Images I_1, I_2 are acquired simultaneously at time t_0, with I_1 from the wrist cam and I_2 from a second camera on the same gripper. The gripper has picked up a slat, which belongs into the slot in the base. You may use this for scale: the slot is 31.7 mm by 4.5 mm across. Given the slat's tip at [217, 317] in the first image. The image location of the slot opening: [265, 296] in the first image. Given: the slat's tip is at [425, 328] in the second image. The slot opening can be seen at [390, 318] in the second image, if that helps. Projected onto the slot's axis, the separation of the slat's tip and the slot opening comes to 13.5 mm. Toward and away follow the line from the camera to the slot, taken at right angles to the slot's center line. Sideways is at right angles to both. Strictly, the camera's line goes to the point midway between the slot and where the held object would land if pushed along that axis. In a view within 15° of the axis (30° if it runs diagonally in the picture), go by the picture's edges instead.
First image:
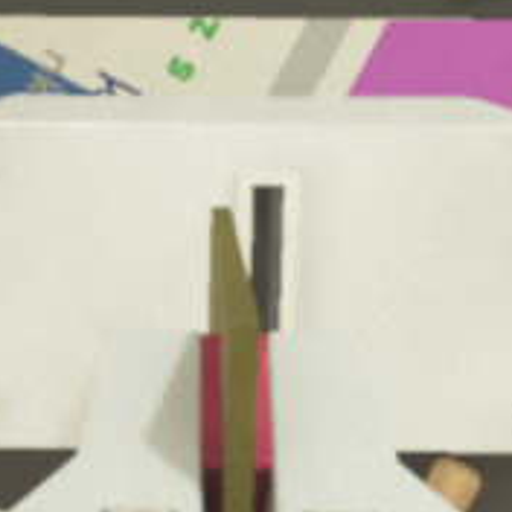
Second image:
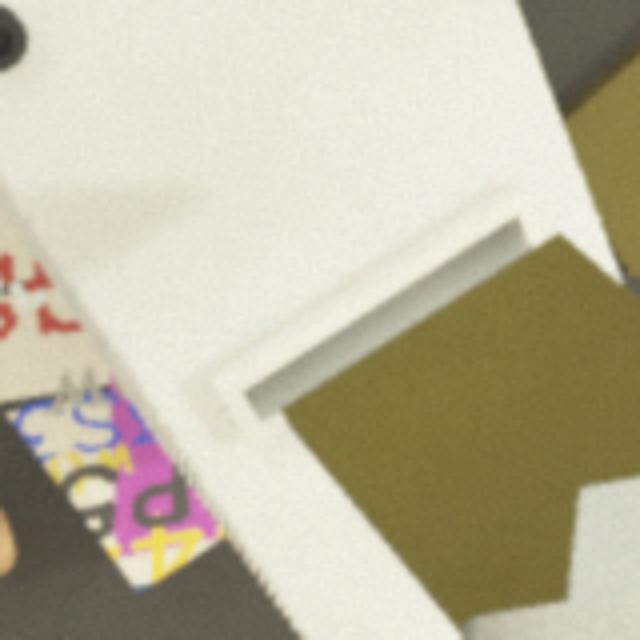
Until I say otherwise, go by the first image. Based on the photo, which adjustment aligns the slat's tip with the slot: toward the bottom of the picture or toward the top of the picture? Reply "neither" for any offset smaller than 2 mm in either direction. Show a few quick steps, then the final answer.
Leading end at [217, 317], slot at [265, 296]
Gap along the axis ≈ 13.5 mm
Pushed straight in, it lands at [214, 297]
Its miss has a component of 0.5 px toward the bottom of the picture
Scale that way ≈ 6.91 px/mm
Offset = 0.5 / 6.91 = 0.1 mm
So: neither
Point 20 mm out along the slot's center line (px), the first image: [274, 328]
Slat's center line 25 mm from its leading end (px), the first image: [223, 365]
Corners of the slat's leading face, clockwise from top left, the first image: [210, 205], [230, 206], [224, 425], [205, 424]
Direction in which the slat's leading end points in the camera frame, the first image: [0.01, -0.27, 0.96]
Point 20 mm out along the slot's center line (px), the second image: [488, 419]
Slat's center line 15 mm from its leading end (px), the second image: [505, 409]
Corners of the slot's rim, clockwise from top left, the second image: [241, 391], [518, 213], [533, 249], [261, 424]
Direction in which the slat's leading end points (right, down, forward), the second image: [-0.52, -0.54, 0.66]
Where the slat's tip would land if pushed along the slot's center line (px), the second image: [361, 263]
